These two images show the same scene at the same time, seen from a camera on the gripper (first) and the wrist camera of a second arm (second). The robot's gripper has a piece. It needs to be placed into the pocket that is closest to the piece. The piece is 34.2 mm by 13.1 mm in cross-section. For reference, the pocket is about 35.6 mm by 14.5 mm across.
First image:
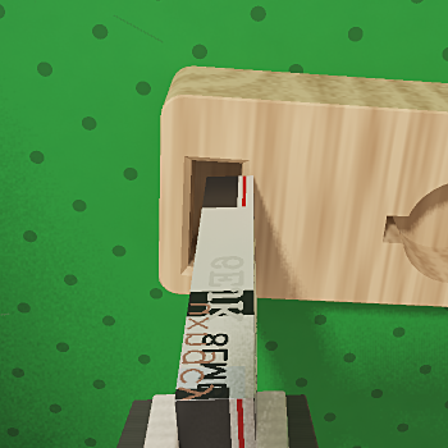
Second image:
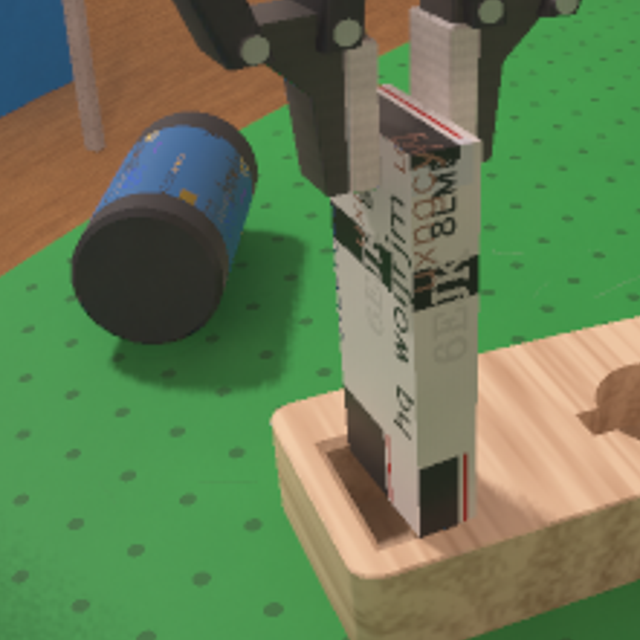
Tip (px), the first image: (232, 228)
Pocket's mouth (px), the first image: (214, 219)
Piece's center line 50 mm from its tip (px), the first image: (226, 344)
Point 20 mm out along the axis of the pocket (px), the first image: (210, 258)
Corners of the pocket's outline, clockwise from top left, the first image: (190, 162), (242, 166), (235, 272), (187, 270)
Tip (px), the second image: (409, 482)
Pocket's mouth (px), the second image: (382, 482)
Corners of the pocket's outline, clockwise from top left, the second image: (324, 445), (383, 429), (445, 523), (381, 543)
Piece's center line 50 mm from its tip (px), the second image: (402, 280)
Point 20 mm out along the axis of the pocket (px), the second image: (377, 408)
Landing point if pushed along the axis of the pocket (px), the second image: (409, 482)
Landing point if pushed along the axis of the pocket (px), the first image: (232, 228)
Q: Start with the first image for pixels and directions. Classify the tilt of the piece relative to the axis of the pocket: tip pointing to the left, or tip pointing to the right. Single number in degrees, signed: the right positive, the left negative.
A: 0
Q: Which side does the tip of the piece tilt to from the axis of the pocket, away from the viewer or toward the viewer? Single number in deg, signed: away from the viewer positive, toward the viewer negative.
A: 0
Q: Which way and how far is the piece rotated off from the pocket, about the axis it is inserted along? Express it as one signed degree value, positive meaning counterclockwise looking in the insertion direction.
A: +5°
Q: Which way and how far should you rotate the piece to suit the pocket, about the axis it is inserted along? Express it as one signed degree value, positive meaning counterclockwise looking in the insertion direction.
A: -5°
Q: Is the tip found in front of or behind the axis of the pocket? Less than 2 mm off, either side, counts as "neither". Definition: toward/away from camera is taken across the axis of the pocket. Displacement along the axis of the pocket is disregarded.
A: Behind
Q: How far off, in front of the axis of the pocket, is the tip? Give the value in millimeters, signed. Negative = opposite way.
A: -2
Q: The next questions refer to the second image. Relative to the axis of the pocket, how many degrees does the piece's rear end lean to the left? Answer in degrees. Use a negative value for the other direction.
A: 0
